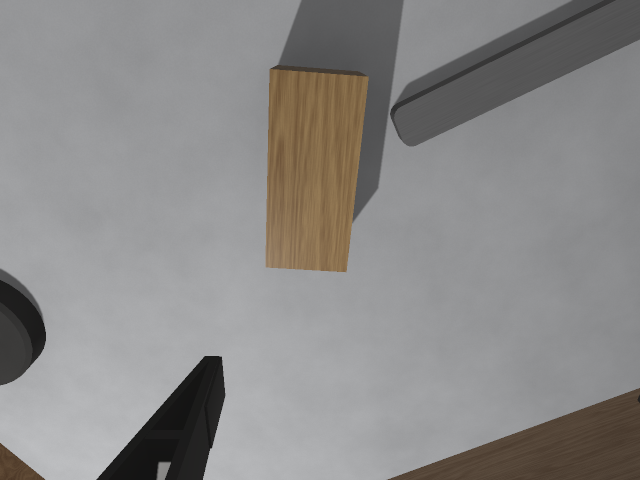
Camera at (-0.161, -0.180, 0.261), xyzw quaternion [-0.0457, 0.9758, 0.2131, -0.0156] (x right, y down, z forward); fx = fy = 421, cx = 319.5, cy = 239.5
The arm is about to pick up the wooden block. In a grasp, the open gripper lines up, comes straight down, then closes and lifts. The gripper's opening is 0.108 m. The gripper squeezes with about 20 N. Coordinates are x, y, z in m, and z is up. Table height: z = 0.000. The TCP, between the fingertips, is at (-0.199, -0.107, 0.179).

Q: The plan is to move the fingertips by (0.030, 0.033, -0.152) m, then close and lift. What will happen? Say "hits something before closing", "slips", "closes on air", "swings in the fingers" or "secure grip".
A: secure grip

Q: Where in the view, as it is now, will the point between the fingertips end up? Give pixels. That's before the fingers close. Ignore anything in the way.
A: (311, 238)

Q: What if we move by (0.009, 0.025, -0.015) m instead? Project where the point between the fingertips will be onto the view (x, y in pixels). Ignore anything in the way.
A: (379, 404)
